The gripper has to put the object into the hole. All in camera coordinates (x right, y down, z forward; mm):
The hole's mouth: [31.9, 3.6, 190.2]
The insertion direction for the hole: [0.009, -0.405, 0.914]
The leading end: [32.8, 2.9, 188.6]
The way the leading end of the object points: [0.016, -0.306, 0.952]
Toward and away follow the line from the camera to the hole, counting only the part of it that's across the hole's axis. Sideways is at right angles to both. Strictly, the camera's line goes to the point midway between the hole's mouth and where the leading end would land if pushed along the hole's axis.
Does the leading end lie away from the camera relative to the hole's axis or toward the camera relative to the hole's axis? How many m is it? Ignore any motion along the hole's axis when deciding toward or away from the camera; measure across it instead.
0.001 m toward

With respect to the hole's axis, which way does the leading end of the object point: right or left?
Left

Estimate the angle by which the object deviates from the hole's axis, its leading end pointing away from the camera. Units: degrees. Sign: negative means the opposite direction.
6

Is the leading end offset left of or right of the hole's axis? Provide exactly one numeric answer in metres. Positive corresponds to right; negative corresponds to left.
0.001
